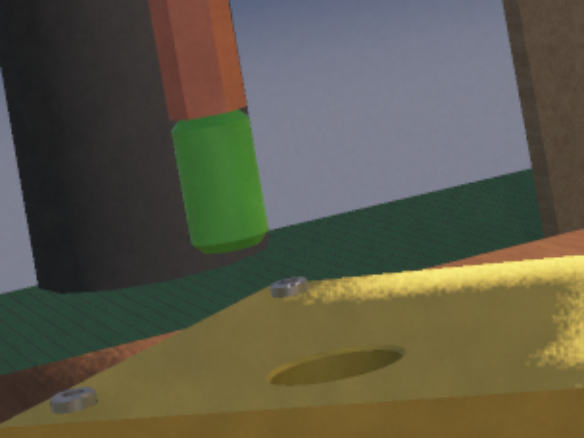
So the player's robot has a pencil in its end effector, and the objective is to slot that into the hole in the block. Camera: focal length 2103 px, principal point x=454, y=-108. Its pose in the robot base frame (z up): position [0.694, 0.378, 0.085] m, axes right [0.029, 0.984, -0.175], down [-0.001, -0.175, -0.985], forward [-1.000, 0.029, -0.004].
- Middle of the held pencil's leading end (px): x=232, y=246
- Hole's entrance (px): x=335, y=364
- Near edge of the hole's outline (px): x=339, y=378
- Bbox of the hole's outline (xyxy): [269, 345, 401, 384]
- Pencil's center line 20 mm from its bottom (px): x=194, y=35
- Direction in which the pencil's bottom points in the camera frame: [0.17, 0.98, 0.00]
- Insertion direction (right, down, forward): [0.17, 0.98, 0.00]
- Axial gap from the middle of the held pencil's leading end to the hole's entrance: 12.4 mm
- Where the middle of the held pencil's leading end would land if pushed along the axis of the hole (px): x=255, y=377
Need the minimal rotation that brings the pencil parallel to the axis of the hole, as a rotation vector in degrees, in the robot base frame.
[0, 0, 0]
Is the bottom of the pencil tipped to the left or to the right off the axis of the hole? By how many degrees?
0 degrees
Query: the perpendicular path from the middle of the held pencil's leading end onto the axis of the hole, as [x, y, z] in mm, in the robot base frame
[0.7, 7.6, 0.0]
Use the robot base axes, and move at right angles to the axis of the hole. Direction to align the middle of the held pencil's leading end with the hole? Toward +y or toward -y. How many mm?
+y, 7.6 mm
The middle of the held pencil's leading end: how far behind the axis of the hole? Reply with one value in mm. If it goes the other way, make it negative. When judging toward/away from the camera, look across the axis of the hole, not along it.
1.3
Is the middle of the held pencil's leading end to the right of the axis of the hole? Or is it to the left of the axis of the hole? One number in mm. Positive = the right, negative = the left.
-7.5
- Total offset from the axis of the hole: 7.7 mm
